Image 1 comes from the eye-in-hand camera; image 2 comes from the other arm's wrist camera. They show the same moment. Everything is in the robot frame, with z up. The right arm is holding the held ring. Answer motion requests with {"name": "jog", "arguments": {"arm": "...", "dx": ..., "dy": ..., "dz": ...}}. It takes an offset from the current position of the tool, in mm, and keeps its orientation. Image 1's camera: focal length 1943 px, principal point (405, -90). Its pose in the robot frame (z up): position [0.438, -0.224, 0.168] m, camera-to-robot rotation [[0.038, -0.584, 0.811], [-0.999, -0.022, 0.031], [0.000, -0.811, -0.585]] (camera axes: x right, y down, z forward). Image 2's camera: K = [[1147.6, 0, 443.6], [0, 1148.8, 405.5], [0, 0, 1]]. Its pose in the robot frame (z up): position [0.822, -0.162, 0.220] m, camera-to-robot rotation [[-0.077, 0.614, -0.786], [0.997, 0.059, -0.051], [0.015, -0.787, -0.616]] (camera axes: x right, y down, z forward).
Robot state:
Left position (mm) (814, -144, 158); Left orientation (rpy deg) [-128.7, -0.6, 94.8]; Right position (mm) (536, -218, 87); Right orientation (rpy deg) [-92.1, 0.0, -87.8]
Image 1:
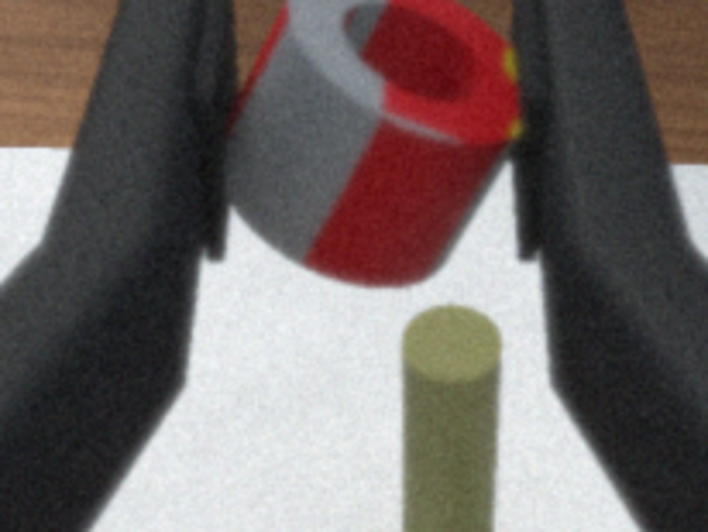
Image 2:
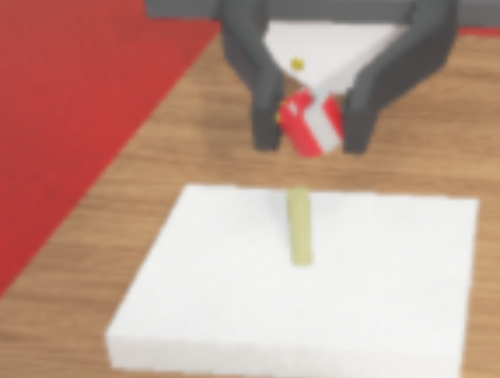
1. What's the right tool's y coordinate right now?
-218 mm
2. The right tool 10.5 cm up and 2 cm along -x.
{"name": "jog", "arguments": {"arm": "right", "dx": -20, "dy": 0, "dz": 105}}
